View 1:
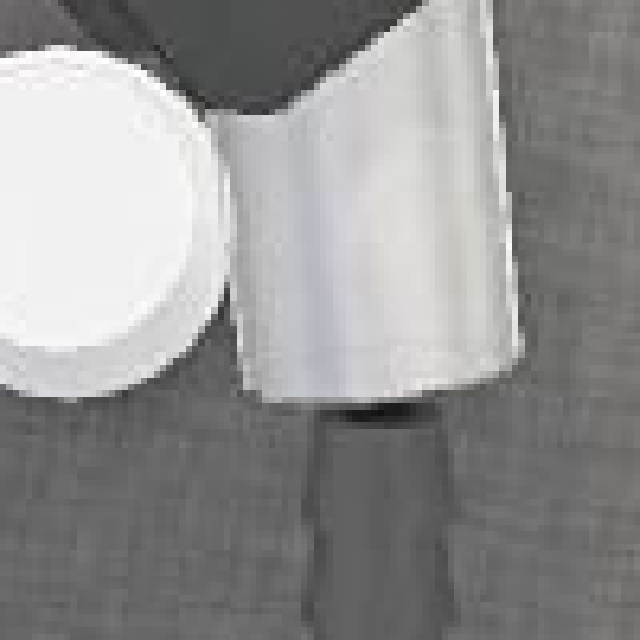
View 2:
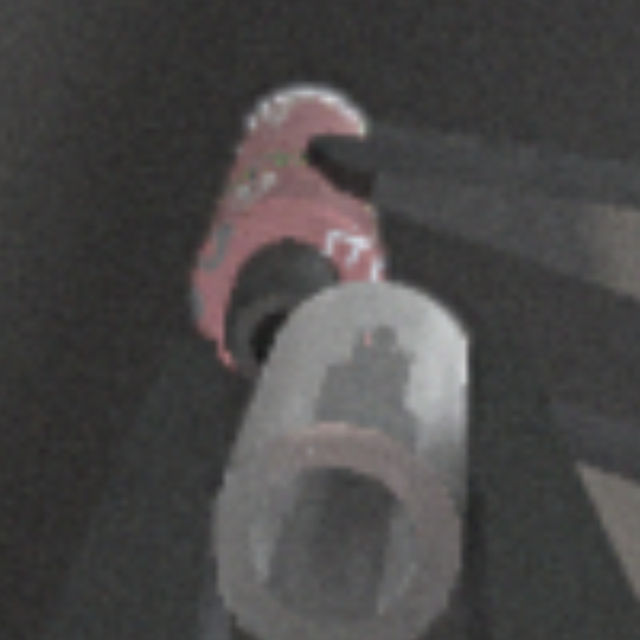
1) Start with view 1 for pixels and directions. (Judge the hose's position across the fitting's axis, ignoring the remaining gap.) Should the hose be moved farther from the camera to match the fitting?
Yes
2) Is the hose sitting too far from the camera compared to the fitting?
No
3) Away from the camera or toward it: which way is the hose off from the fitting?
toward
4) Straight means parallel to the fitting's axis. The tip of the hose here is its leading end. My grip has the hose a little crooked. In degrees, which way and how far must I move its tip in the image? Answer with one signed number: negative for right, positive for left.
6°
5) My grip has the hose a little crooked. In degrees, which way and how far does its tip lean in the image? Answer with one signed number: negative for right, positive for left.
-6°
